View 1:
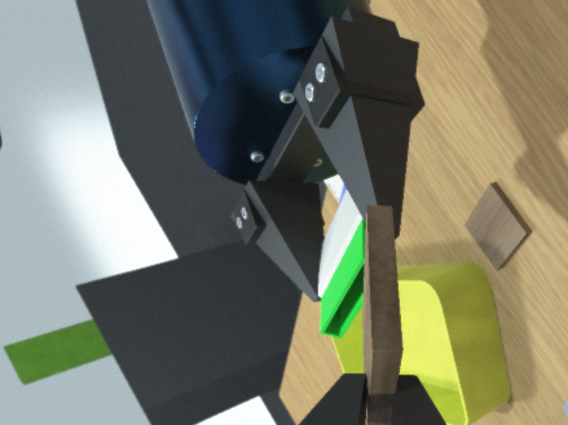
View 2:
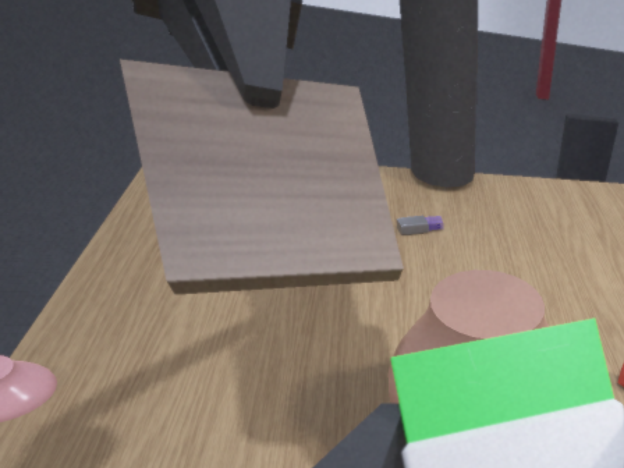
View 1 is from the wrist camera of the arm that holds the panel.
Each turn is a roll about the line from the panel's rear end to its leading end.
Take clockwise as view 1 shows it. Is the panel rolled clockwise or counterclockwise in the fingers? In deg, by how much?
clockwise, 7°

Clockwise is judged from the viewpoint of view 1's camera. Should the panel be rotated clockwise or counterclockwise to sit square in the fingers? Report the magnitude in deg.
counterclockwise, 7°

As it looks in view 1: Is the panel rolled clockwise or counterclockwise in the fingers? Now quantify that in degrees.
clockwise, 7°

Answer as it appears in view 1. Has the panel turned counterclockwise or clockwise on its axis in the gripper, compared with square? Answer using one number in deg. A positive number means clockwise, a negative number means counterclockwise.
7
